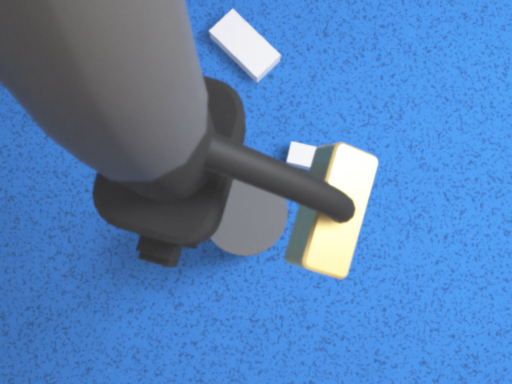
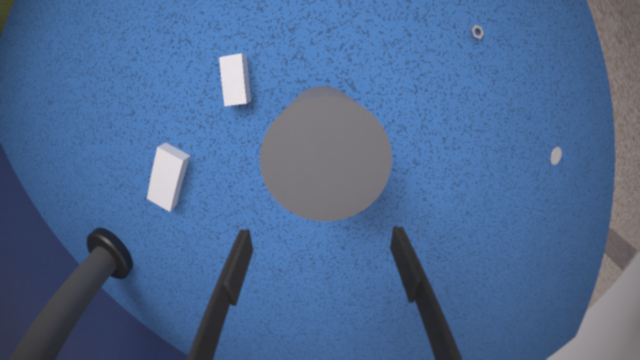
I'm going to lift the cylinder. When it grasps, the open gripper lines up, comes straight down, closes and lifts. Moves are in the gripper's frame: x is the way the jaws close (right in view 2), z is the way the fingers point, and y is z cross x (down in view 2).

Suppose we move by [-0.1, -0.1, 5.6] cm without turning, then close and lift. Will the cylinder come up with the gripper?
No.

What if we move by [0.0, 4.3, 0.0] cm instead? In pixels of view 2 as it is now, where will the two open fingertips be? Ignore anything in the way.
[264, 296] and [380, 294]

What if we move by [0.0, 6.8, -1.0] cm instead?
[268, 333] and [377, 331]

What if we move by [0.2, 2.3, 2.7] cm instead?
[269, 243] and [378, 241]

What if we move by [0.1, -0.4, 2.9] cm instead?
[263, 203] and [381, 201]
